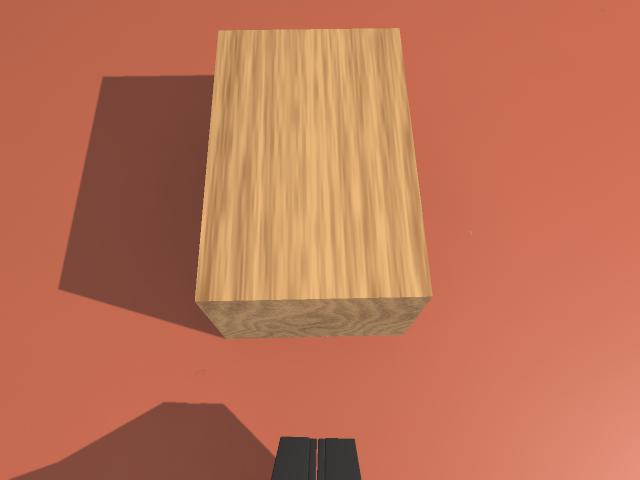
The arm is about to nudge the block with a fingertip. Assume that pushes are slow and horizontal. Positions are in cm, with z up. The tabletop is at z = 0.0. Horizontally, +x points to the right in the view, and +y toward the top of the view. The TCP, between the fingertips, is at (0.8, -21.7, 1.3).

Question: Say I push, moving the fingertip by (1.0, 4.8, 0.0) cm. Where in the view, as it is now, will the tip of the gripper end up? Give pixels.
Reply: (360, 235)

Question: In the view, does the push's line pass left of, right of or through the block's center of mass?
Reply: Right of it

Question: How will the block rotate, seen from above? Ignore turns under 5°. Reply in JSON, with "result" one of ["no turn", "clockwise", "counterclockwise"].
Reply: {"result": "counterclockwise"}
